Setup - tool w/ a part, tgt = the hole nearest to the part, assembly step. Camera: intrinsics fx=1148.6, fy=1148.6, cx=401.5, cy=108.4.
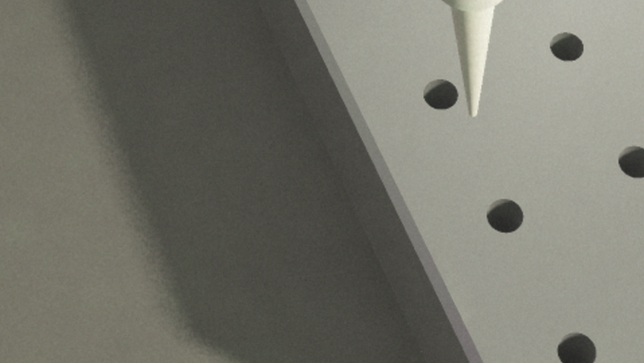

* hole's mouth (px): [504, 215]
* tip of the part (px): [472, 112]
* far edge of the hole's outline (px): [508, 199]
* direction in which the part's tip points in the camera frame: [0.06, 0.41, 0.91]
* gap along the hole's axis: 36.4 mm
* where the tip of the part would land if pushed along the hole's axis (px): [454, 213]

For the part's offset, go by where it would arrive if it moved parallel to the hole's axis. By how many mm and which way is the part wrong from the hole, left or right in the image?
8.6 mm left

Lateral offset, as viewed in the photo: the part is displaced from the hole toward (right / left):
Left

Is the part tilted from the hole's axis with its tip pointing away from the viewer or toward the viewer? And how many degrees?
6 degrees away

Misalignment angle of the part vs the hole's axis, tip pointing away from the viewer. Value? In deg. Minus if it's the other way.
6

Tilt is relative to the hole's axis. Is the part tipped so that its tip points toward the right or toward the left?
Its tip points toward the right.

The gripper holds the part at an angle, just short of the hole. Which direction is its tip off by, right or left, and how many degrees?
Right, 4 degrees
